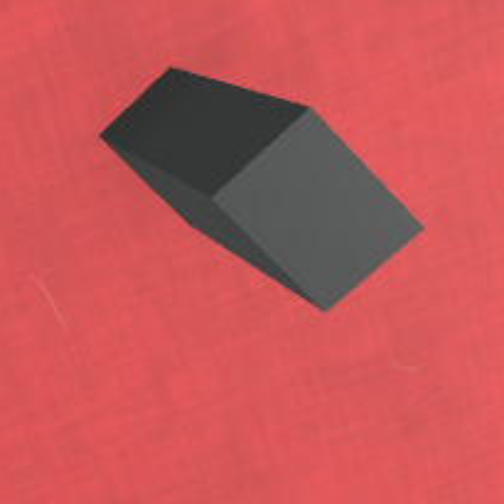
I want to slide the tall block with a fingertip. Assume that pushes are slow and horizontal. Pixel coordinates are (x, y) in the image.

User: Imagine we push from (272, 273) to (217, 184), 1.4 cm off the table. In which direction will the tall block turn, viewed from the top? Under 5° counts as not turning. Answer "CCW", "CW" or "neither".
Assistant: neither
